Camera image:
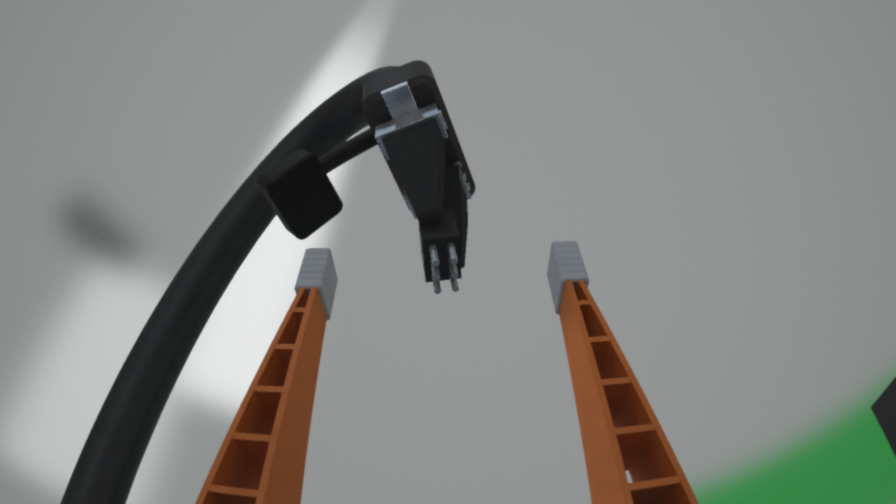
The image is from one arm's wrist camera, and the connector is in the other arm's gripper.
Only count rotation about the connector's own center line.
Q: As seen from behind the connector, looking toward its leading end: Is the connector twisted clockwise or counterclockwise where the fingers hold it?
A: Counterclockwise
